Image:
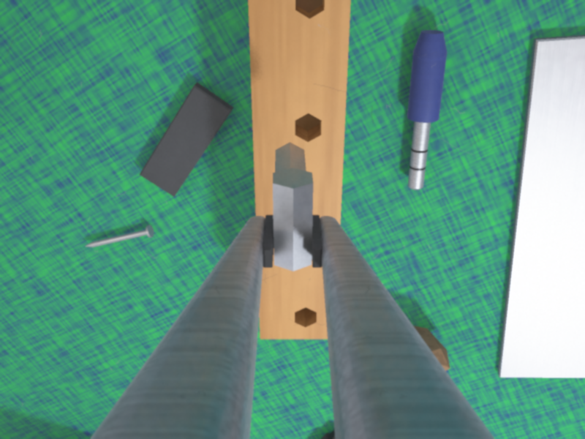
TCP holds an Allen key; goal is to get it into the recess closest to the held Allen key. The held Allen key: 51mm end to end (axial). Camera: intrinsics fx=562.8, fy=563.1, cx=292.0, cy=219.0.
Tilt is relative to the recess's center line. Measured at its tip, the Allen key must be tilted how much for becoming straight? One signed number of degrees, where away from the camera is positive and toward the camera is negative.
+2.5°

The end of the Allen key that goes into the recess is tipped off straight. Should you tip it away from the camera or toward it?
away

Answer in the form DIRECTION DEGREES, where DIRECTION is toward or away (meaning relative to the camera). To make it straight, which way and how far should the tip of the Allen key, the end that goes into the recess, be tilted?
away 2.5

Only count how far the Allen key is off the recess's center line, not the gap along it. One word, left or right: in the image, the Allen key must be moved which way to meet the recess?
right
